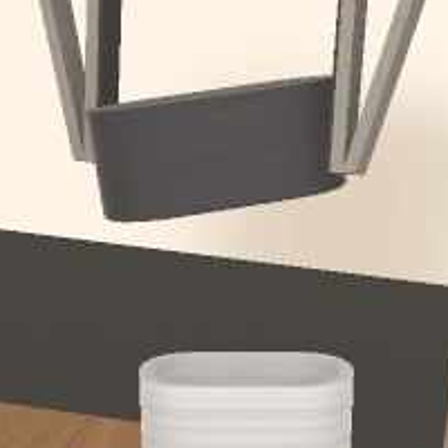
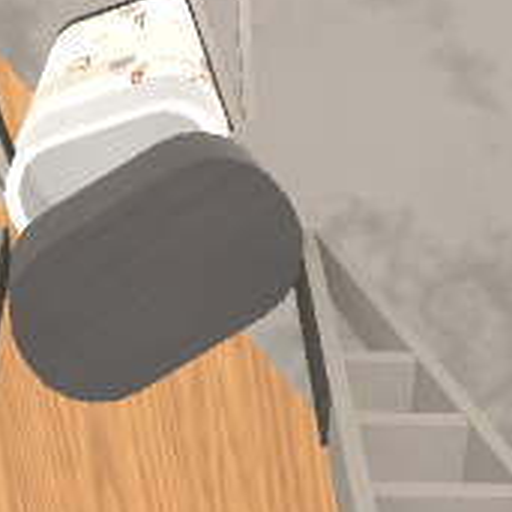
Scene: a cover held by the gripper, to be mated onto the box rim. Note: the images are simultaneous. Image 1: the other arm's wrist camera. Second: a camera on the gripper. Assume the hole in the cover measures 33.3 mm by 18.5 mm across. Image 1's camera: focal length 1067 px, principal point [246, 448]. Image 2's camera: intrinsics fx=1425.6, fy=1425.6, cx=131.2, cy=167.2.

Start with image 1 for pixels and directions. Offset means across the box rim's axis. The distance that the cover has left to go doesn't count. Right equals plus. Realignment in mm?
3 mm

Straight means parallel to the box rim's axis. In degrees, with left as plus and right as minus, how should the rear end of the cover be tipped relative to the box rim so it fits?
-7°

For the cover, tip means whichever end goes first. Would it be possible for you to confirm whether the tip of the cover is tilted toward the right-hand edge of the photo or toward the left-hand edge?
It is tilted toward the right-hand edge.

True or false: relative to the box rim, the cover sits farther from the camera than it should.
True

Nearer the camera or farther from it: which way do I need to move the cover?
Nearer the camera.

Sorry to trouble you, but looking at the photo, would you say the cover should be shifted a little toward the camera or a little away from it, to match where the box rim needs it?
toward
